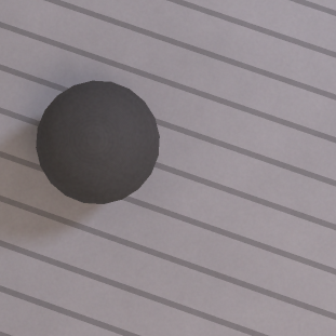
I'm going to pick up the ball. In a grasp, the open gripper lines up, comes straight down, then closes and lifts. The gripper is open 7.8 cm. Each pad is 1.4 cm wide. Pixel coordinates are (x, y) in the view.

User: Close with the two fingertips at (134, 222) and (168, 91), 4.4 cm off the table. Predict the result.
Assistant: It slips out as the fingers close.
